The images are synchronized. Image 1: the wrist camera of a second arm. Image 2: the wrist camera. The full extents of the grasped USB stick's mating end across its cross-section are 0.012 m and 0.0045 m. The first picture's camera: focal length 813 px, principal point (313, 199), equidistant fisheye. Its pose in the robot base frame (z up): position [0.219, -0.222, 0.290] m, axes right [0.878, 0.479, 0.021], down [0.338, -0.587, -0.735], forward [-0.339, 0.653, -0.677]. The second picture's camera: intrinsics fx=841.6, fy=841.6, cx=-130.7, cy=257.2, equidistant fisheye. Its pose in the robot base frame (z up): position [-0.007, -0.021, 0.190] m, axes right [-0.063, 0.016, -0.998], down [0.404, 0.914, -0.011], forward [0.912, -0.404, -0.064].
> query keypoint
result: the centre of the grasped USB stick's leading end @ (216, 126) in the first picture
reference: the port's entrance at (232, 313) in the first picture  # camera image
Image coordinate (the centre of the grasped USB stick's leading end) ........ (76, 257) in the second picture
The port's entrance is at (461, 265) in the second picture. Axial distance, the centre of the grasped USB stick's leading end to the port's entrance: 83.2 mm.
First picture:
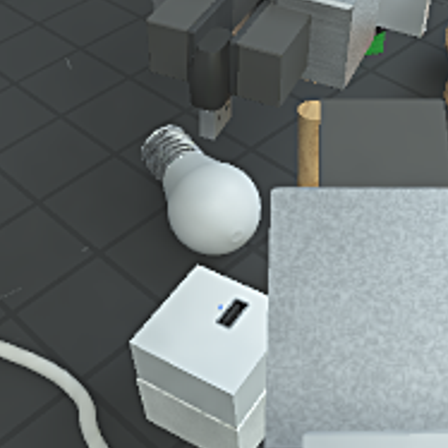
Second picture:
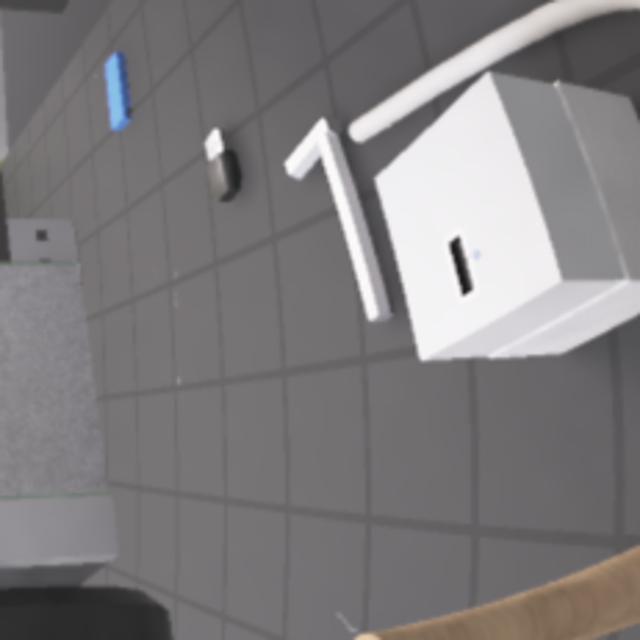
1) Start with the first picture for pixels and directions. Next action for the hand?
Tilt the grasped USB stick's back end 2 deg left and 3 deg to the far side, pivoting on its tip. Twist it 8 deg clockwise, as seen from its back end. Shift the grasped USB stick 0.9 mm right. Then slide it straight in.
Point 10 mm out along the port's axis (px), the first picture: (231, 294)
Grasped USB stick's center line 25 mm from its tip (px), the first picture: (215, 53)
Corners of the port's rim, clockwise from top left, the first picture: (236, 299), (247, 304), (229, 327), (217, 322)
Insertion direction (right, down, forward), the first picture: [-0.02, 0.74, 0.68]
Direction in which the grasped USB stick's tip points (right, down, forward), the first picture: [-0.07, 0.70, 0.71]
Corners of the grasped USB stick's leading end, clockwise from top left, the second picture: (74, 218), (84, 283), (77, 297), (68, 233)
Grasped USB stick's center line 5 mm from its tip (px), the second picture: (45, 257)
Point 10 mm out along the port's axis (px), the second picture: (426, 265)
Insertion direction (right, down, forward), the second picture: [1.00, 0.01, 0.06]
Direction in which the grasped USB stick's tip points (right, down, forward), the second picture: [1.00, 0.00, 0.00]
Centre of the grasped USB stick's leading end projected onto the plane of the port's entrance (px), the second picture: (463, 262)
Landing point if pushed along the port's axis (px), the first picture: (230, 313)
